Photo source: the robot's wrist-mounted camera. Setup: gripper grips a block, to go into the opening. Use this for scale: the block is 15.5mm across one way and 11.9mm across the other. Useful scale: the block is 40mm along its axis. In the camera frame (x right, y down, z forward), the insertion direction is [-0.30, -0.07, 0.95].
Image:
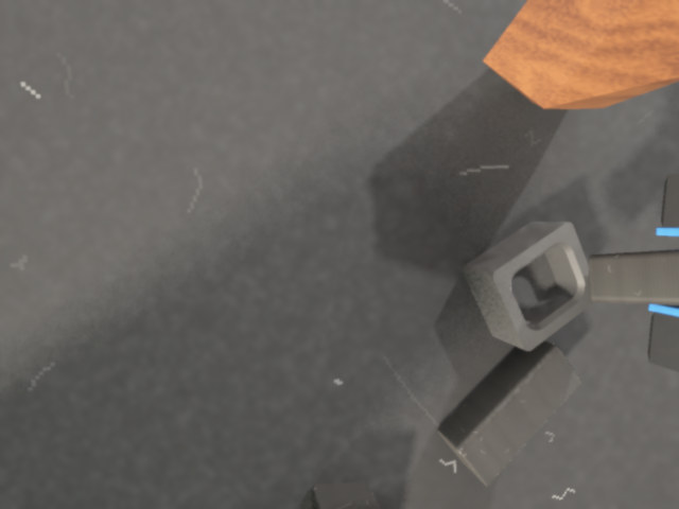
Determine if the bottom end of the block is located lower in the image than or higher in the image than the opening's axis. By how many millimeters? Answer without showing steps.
higher, 4.5 mm
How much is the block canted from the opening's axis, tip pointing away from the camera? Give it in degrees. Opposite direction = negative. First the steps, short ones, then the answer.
If it were straight, the block would be seen about 52° from end-on
It's seen about 64° from end-on
Its tail end leans 64 - 52 = 12° away from the camera, so its tip points towards the camera
Final answer: -12
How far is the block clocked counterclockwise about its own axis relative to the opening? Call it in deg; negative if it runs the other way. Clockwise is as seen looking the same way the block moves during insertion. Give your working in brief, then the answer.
Across its tip, its midline runs from (603,255) to (606,301)
Matched to the opening, that would run from (597,258) to (612,297)
So it's rolled about 32° clockwise
Final answer: -32
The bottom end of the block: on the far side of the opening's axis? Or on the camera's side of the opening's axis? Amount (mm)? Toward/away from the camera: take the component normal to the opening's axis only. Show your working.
Tip at (605,278), opening at (549,286)
Gap along the axis ≈ 6.3 mm
Pushed straight in, it lands at (583,275)
Its miss has a component of 31.9 px away from the camera
Scale that way ≈ 2.89 px/mm
Offset = 31.9 / 2.89 = 11.0 mm
Final answer: far side, 11.0 mm
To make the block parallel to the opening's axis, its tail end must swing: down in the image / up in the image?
down
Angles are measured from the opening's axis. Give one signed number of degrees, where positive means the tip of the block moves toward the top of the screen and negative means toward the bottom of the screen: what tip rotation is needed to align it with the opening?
10
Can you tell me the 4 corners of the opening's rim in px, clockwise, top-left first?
(510,279), (565,241), (585,292), (532,331)
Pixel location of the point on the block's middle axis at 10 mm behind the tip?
(651,277)
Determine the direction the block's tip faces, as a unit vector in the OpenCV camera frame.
[-0.51, 0.08, 0.86]
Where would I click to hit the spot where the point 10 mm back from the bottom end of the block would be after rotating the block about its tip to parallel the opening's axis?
(645,284)
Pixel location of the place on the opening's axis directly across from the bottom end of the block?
(569,290)
